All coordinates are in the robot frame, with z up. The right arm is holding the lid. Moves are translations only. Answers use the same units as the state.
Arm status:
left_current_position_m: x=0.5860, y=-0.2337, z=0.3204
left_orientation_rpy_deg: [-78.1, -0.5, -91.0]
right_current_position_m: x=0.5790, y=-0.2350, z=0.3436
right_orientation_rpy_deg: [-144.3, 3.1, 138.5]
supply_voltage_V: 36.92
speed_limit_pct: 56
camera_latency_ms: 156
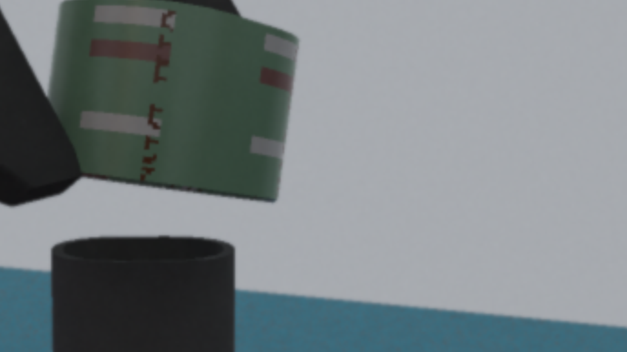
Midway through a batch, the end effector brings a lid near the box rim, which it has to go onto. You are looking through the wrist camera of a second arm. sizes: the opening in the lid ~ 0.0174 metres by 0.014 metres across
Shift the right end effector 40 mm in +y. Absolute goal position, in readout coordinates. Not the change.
x=0.5790, y=-0.1950, z=0.3436
